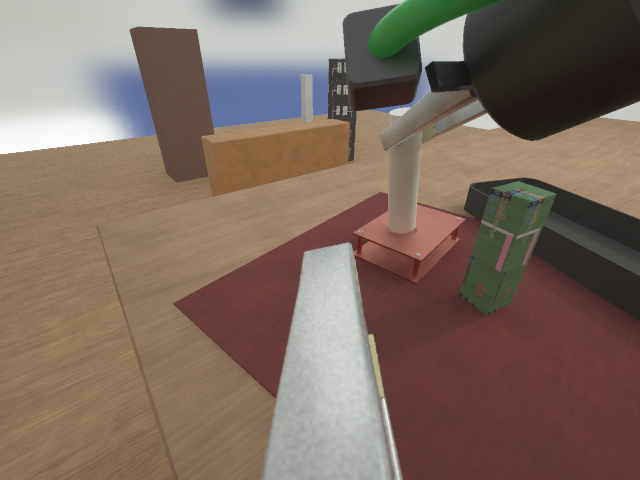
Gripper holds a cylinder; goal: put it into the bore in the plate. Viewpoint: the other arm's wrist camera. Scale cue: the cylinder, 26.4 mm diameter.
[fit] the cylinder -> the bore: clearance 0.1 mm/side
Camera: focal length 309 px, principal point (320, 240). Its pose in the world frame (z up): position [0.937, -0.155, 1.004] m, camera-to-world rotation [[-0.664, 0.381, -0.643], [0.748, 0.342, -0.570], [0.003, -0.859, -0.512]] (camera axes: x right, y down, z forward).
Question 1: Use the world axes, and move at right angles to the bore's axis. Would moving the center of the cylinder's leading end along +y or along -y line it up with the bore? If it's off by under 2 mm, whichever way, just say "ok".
ok
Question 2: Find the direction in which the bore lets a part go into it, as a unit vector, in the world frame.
[0.00, 0.00, -1.00]
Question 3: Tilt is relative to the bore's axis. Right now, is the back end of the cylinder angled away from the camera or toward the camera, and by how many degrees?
Toward the camera, 6.2 degrees
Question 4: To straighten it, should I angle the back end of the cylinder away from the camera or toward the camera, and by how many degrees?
Away from the camera, 6.2 degrees
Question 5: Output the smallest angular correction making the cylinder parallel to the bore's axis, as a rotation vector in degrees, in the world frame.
[-2, -8, 0]
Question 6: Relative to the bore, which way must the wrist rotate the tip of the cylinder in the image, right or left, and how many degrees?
Left, 5.0 degrees
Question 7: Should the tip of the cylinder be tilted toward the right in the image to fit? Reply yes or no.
no
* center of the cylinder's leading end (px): (401, 225)
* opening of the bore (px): (402, 227)
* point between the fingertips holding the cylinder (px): (401, 139)
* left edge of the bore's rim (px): (388, 226)
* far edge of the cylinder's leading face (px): (402, 218)
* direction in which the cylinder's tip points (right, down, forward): [0.11, 0.81, 0.57]
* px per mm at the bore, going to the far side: 0.5
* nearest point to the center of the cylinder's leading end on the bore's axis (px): (402, 224)
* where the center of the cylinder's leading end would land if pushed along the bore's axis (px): (400, 228)
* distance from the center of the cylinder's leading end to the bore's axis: 2 mm
